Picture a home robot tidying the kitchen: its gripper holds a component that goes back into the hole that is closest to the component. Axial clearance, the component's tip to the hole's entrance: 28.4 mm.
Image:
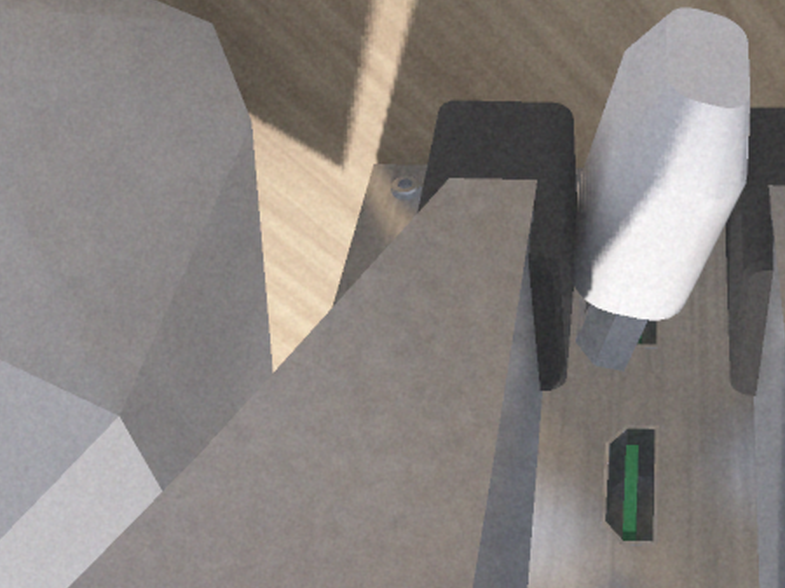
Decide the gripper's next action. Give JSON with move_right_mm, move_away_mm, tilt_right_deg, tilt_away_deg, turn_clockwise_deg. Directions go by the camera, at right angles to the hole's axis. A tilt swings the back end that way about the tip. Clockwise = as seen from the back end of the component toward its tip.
{"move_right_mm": 2.7, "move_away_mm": 0.7, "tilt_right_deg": -16, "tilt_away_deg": 4, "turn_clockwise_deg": 0}
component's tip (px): x=602, y=306
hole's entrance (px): x=630, y=482
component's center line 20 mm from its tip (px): x=667, y=152
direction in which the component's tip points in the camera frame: [-0.28, 0.65, 0.71]
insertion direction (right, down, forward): [-0.01, 0.73, 0.69]
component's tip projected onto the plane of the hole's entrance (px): x=605, y=488
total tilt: 16°
